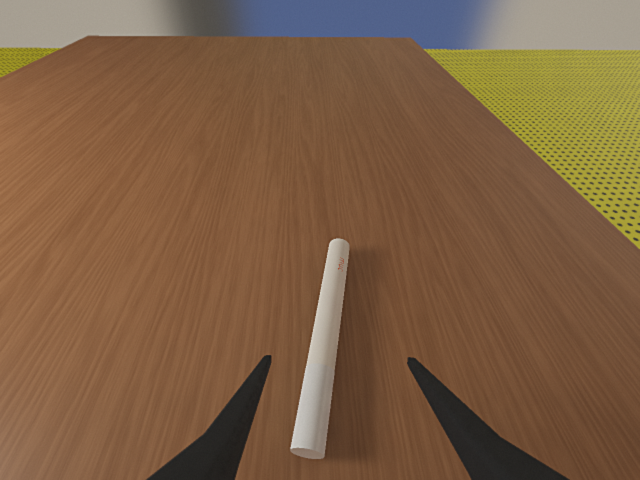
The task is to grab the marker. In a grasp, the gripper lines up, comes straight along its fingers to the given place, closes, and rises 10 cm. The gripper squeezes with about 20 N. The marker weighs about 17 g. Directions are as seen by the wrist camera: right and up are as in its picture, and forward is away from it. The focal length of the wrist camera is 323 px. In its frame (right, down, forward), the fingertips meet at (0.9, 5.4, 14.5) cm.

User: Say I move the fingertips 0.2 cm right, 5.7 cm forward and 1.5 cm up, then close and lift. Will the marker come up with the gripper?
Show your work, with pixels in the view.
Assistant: Open fingertips: (289, 301) and (386, 302)
Their height above the table: 1.7 cm
Way in: clear.
The fingers overlap it by 0.1 cm from their tips.
They only catch its edge, so the first finger pushes it aside.
Answer: No.
